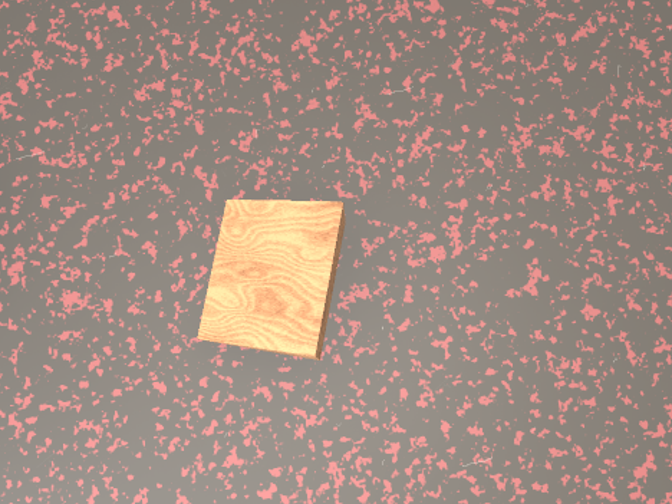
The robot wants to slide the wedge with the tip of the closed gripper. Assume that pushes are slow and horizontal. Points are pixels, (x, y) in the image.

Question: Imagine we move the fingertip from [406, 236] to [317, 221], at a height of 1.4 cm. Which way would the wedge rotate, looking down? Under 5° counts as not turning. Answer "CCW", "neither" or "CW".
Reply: CCW
